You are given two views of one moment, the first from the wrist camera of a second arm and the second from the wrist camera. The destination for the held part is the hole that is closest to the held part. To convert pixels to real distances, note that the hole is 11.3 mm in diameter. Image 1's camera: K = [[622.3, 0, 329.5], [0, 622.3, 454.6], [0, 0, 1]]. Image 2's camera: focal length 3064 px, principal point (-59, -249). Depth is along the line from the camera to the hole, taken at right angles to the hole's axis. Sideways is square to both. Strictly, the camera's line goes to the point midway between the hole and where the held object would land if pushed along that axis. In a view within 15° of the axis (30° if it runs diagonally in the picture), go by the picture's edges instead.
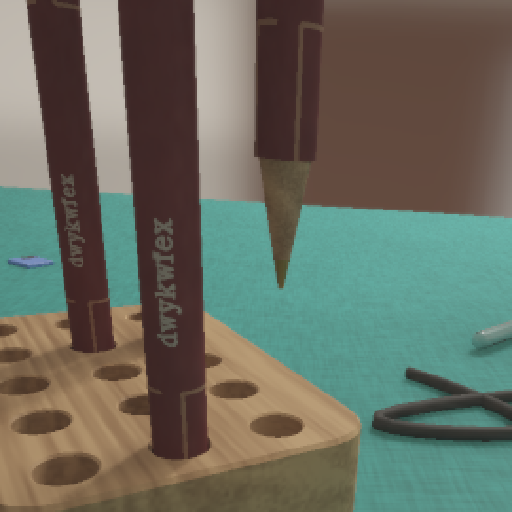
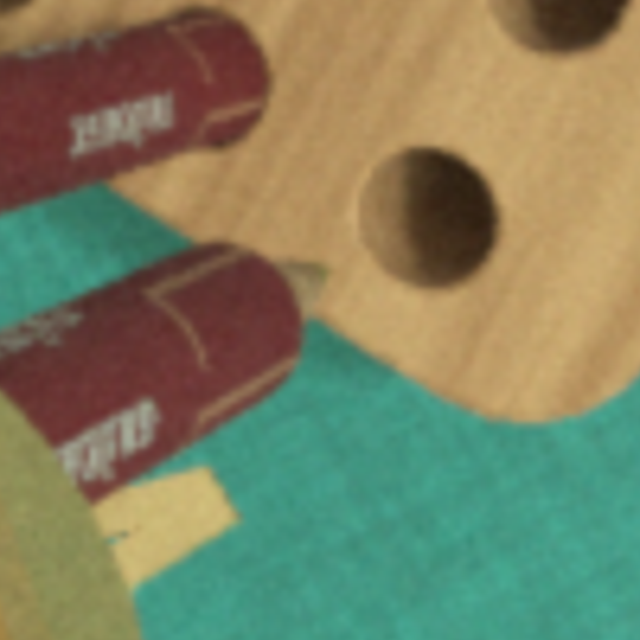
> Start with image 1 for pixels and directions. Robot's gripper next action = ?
It's lined up and straight, so guide it straight in.
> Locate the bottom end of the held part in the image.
(280, 288)
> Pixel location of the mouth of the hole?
(276, 424)
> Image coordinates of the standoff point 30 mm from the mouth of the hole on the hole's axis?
(280, 283)
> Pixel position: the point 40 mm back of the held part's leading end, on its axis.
(289, 39)
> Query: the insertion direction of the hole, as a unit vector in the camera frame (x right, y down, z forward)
[-0.07, 0.88, 0.47]
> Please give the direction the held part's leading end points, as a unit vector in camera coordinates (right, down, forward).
[-0.07, 0.87, 0.48]
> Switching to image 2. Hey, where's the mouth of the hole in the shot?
(425, 218)
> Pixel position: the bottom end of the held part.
(323, 272)
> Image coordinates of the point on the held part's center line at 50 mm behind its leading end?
(66, 406)
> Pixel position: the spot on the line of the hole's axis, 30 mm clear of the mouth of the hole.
(317, 272)
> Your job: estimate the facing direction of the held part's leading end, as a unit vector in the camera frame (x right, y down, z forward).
[0.40, 0.01, 0.92]
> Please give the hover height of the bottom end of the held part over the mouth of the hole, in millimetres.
29.0 mm
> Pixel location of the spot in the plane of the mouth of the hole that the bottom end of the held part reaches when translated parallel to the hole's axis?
(426, 219)
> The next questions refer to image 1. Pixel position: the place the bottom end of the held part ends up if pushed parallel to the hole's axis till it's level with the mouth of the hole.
(276, 424)
